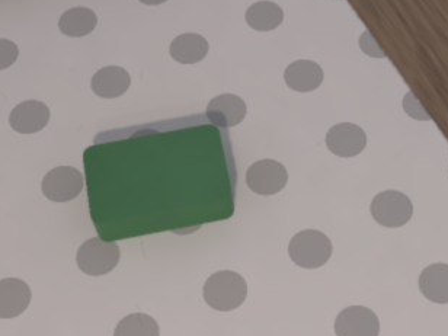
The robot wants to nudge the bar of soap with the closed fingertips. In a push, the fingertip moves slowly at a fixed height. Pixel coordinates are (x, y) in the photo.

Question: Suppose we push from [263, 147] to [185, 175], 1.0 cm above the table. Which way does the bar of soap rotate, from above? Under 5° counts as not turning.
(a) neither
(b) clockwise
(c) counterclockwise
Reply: a
